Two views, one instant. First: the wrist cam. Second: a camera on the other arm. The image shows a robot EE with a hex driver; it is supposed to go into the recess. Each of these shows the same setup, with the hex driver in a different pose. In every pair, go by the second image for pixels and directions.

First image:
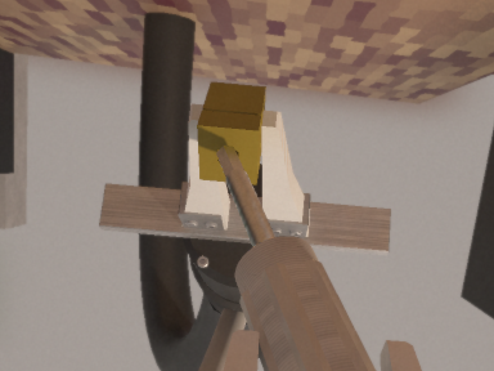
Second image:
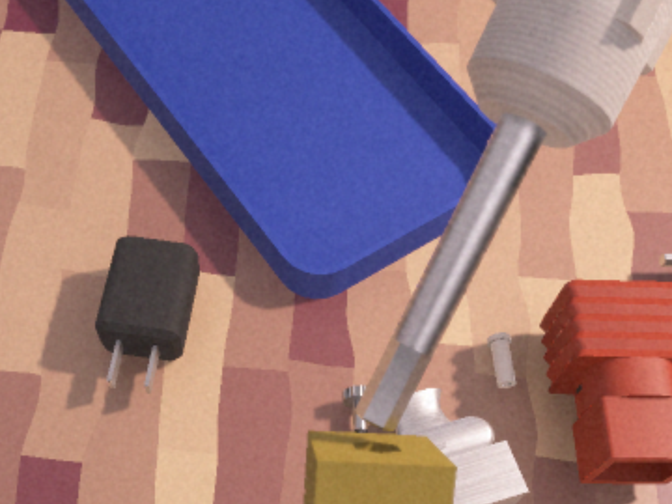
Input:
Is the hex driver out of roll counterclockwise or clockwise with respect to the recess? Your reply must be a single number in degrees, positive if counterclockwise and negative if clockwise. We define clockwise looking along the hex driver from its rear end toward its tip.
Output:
16
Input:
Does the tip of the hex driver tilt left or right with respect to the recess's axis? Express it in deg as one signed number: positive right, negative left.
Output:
-22
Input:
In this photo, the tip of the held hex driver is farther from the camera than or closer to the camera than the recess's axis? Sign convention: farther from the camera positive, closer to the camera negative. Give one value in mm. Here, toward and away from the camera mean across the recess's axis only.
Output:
2
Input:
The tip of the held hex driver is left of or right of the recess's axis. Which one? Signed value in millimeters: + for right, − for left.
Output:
-1

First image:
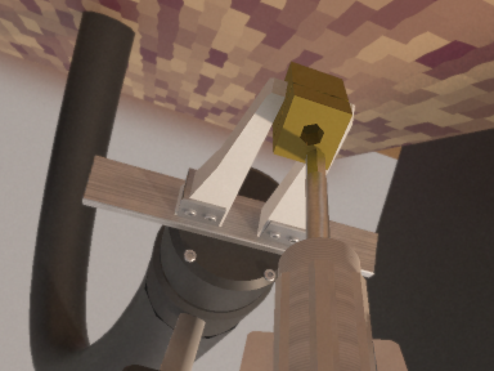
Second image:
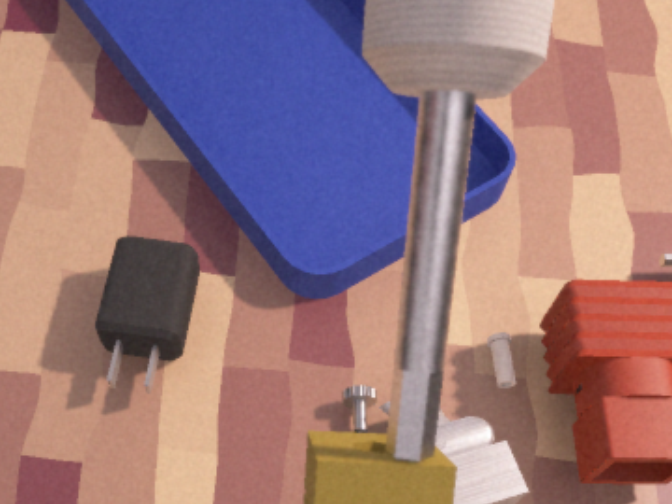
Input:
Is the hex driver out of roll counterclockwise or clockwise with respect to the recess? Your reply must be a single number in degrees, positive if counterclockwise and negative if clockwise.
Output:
13
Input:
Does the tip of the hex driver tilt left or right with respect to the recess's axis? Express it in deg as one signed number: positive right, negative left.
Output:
-1
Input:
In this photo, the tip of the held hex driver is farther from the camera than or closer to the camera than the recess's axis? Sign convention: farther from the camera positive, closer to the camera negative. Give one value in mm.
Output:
-5
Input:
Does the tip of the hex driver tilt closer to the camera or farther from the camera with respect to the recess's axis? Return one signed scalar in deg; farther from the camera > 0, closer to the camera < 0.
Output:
6
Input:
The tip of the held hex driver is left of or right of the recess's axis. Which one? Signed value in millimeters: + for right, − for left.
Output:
4

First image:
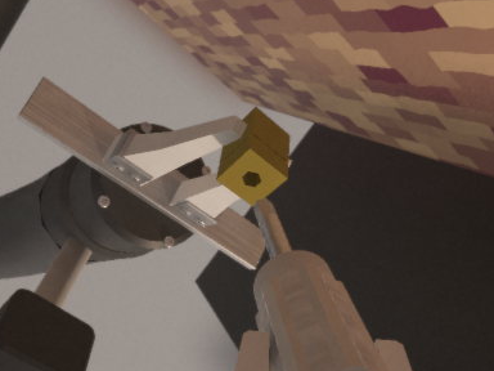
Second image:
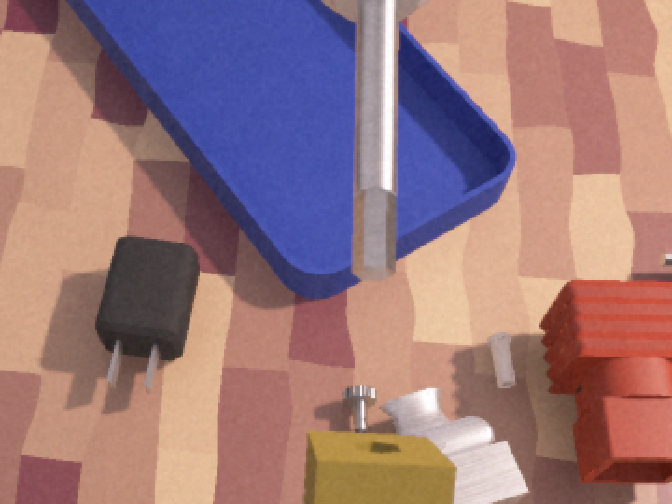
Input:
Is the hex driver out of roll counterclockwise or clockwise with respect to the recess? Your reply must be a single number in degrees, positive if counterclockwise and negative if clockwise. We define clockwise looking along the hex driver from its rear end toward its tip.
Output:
24
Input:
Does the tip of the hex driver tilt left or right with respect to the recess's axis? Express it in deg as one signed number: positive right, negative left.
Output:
4
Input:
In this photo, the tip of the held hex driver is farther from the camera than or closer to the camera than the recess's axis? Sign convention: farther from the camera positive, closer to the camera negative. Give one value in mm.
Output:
8
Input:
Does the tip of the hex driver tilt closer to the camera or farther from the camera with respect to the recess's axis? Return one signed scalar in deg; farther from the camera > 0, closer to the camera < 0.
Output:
-20
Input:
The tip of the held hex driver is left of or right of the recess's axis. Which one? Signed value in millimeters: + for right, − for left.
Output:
-2

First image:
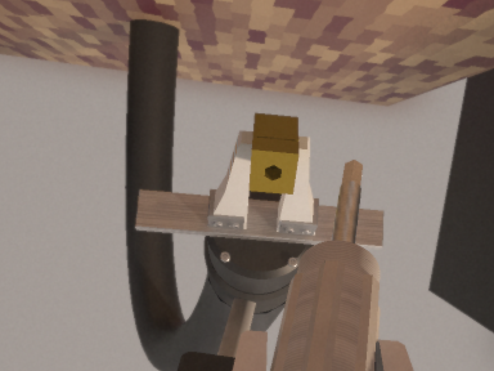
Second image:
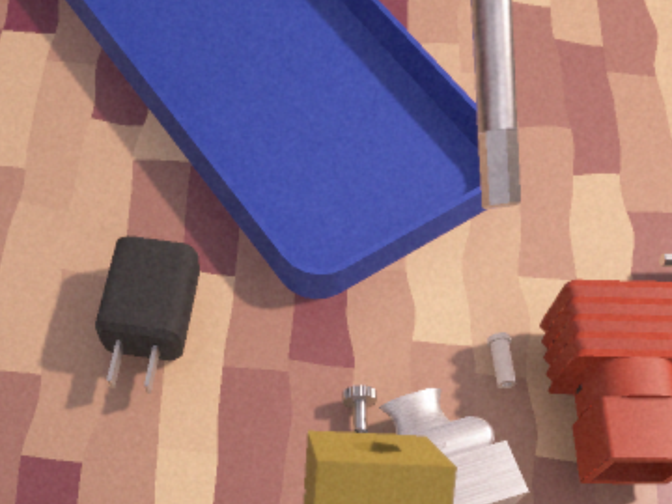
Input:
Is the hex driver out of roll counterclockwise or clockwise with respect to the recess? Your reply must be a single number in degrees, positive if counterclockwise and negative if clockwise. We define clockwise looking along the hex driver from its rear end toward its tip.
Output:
7
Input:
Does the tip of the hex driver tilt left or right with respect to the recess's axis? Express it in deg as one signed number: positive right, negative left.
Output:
9
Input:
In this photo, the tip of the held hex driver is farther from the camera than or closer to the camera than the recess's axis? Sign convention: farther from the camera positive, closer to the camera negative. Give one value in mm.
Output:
29
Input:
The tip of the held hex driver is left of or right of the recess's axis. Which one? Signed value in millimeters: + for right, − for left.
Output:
13

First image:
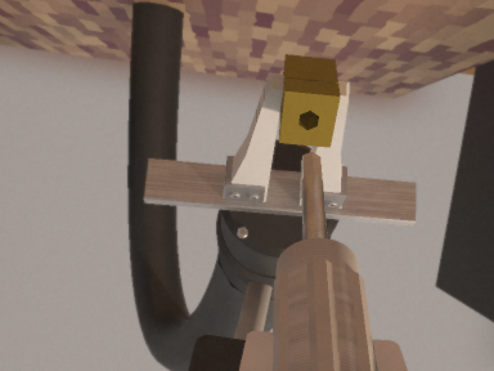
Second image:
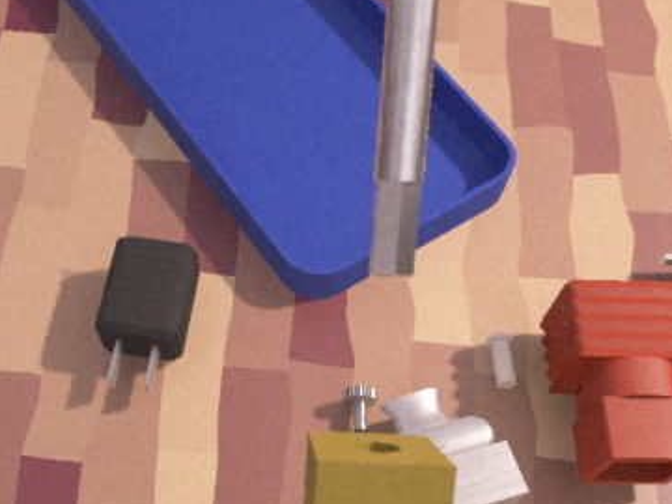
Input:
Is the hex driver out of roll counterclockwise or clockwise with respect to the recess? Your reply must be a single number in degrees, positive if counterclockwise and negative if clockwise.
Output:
0
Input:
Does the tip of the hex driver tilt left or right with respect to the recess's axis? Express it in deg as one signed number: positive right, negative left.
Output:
0
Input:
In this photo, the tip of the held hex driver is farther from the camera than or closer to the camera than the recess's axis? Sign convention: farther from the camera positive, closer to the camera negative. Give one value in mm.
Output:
0
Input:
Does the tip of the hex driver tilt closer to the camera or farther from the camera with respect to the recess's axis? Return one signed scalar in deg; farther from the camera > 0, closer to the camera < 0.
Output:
0
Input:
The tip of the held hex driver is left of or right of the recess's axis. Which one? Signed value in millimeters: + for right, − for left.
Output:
0
